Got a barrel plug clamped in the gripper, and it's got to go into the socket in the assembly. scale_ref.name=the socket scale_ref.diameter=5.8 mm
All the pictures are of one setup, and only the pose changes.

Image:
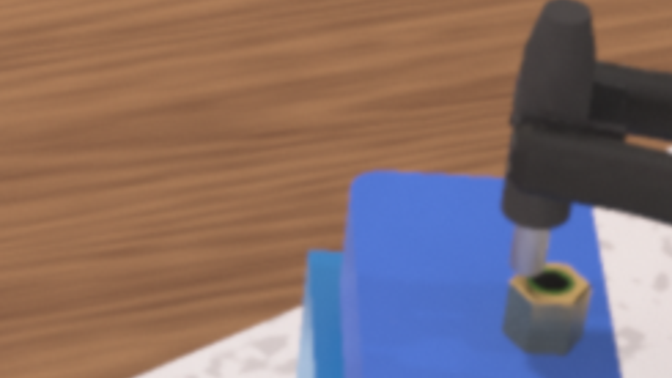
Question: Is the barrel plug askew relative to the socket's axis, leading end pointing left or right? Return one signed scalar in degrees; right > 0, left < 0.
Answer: 0

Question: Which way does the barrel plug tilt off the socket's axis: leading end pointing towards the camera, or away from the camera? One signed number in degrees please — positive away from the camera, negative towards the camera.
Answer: 3
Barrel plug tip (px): (526, 269)

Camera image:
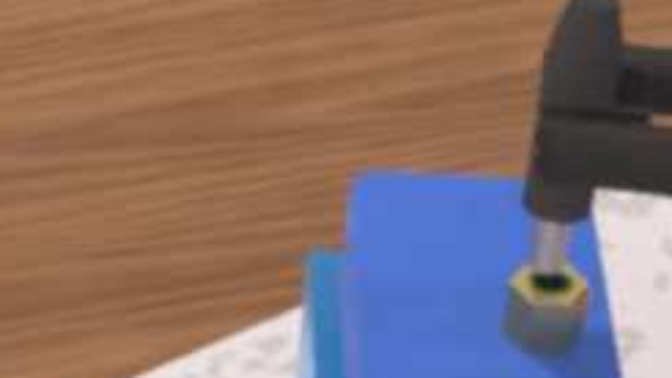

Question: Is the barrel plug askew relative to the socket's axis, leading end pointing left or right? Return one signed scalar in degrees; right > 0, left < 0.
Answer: -1

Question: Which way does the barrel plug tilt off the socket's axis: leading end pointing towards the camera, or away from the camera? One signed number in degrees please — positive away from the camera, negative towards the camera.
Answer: -2
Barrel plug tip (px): (544, 268)

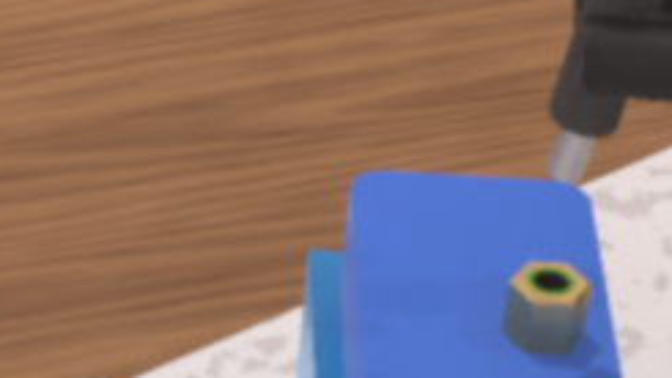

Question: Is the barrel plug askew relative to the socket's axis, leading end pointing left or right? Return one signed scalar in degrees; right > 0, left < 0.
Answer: -8

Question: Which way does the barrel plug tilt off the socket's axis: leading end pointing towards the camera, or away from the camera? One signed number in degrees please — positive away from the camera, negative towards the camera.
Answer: 4
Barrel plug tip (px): (562, 175)
